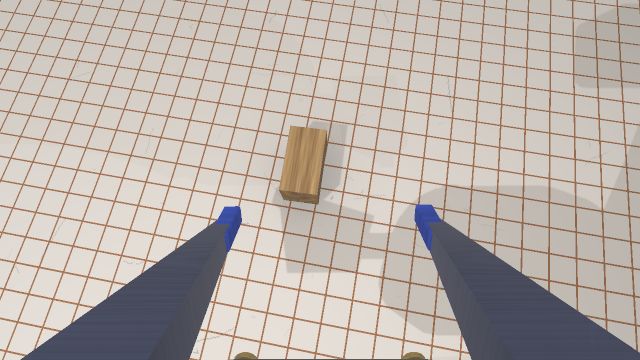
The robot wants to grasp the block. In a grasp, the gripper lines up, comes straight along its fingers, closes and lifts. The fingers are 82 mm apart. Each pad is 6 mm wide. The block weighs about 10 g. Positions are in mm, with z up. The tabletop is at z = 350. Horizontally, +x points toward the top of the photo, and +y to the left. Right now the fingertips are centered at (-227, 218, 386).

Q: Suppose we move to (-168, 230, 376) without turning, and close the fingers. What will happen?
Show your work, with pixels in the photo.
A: Open fingertips: (231, 111) and (381, 109)
Their height above the table: 26 mm
Way in: clear.
Between the pads: nothing. They close 5 mm to the side of it.
Answer: The fingers miss it, and close on air.

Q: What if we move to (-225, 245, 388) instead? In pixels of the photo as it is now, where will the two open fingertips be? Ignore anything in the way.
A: (184, 208) and (357, 207)

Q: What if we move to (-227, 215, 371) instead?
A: (254, 219) and (414, 218)
